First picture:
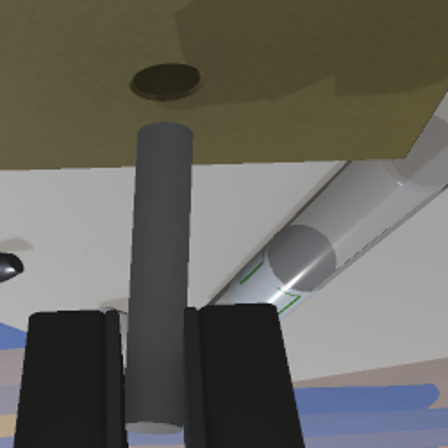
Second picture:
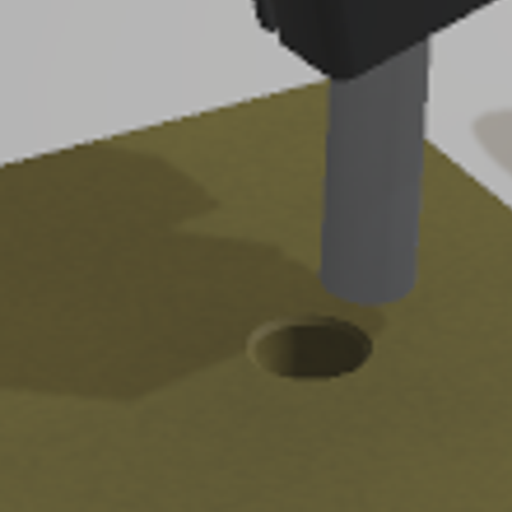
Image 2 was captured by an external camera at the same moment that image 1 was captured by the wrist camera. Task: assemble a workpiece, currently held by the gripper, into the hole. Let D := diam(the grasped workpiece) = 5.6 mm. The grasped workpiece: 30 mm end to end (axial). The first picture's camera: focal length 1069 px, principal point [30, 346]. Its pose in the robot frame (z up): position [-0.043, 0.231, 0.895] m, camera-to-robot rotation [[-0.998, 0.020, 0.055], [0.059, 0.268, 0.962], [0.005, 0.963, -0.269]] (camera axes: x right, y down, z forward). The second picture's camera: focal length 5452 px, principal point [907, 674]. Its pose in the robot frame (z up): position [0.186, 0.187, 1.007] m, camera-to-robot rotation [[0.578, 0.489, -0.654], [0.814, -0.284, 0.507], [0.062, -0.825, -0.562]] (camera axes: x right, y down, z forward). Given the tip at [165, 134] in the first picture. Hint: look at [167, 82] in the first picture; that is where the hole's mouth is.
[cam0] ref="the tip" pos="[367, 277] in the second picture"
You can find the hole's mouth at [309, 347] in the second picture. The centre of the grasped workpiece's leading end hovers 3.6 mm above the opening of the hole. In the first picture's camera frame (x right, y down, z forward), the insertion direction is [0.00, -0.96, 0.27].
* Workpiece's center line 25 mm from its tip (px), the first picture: [154, 377]
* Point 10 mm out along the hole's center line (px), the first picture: [171, 177]
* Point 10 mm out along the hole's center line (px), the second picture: [309, 196]
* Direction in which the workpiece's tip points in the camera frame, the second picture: [-0.11, 0.79, 0.61]
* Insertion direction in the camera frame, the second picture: [-0.06, 0.82, 0.56]
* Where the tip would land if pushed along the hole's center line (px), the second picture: [367, 330]
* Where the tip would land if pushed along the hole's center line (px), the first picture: [163, 102]
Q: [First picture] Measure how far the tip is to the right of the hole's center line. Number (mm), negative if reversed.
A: -0.4
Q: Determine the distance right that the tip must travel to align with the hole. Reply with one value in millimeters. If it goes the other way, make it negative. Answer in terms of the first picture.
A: 0.4
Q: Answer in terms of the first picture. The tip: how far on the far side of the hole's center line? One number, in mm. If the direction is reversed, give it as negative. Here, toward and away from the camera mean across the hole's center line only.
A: 3.8
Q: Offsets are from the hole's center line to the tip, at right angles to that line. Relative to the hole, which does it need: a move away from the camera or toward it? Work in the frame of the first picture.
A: toward
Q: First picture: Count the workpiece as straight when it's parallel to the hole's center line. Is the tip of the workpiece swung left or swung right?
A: It's swung right.
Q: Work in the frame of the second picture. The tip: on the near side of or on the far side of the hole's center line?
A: Far side
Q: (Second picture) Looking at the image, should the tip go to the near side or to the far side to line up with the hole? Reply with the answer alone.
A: Near side
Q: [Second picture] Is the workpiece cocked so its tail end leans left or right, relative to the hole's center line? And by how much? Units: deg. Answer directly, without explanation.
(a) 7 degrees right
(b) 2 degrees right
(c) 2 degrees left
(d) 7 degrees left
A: b
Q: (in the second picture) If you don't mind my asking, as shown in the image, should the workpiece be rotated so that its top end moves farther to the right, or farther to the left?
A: Its top end should move 2° farther to the left.
